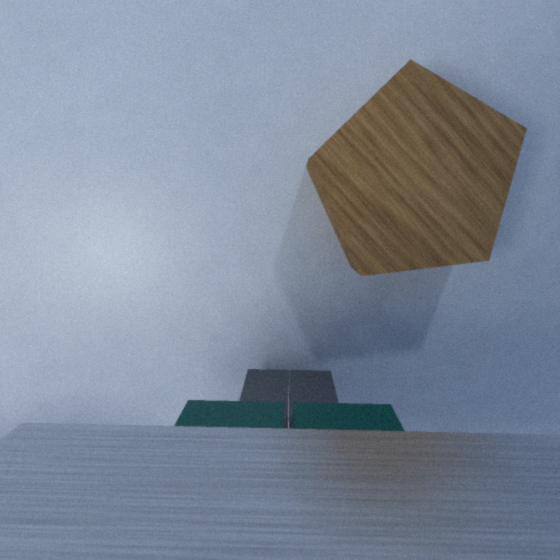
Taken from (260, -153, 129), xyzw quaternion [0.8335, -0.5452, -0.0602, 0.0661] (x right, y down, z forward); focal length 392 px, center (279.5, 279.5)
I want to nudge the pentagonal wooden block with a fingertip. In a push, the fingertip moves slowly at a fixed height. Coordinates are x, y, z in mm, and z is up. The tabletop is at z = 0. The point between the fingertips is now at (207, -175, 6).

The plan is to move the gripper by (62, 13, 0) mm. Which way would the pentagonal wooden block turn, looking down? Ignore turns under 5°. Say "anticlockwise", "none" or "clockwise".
clockwise

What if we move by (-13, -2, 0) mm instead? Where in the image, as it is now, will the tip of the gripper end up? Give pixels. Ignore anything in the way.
(279, 420)
